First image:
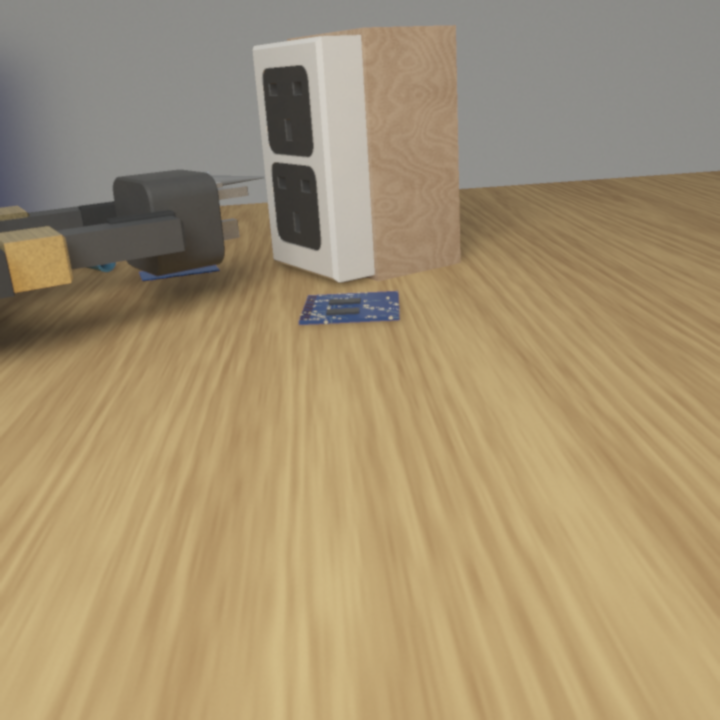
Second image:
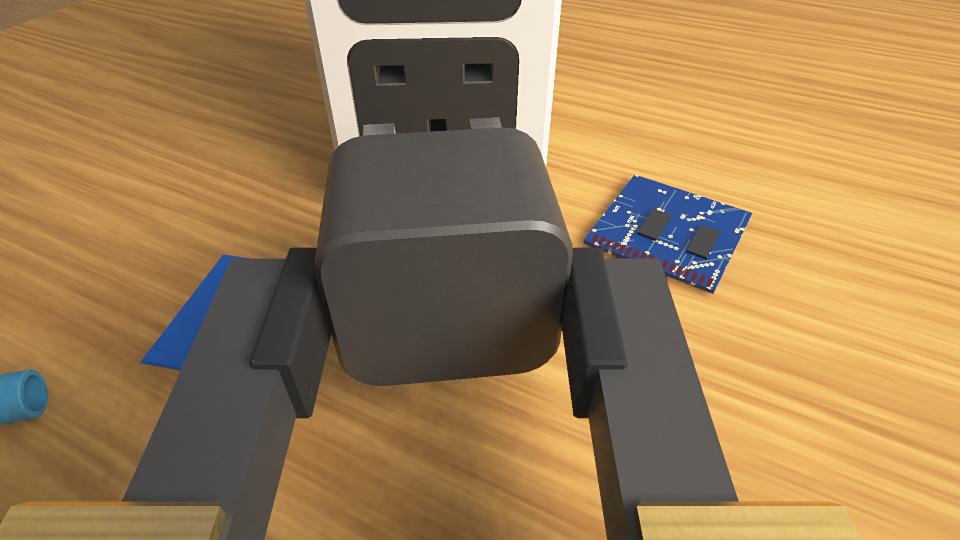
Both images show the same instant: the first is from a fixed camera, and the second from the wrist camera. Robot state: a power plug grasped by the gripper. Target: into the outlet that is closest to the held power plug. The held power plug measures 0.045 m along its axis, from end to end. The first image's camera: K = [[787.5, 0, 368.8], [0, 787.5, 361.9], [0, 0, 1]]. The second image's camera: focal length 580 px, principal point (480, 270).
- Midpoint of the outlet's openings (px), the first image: (295, 205)
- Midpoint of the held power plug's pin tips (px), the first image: (234, 210)
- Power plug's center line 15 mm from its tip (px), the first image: (203, 215)
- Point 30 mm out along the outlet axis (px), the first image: (234, 215)
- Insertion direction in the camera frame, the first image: [0.83, -0.24, 0.51]
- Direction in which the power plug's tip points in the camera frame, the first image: [0.79, -0.25, 0.56]
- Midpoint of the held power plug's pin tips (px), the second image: (434, 166)
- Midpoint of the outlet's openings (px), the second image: (436, 108)
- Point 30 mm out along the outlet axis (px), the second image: (435, 174)
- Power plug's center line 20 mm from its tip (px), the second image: (440, 222)
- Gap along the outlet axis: 29.6 mm
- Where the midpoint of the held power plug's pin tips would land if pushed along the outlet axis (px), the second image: (435, 102)
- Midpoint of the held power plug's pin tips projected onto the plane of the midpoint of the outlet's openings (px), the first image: (294, 201)
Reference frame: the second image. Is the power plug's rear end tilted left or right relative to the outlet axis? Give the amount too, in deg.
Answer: 3° right
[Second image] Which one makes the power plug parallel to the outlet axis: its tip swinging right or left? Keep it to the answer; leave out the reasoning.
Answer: Right
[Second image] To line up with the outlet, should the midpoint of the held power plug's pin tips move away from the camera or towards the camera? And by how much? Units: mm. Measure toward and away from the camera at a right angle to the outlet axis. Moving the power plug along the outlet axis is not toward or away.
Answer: 1.9 mm away
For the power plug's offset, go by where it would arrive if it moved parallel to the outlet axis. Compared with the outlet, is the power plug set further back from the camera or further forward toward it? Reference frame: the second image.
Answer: Further forward
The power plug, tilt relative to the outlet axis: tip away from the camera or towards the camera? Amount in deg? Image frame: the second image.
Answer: 0°
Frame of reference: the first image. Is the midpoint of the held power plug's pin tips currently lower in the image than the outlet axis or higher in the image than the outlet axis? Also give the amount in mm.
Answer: 1.9 mm higher
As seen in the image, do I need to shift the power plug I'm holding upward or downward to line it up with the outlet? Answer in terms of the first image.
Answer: downward
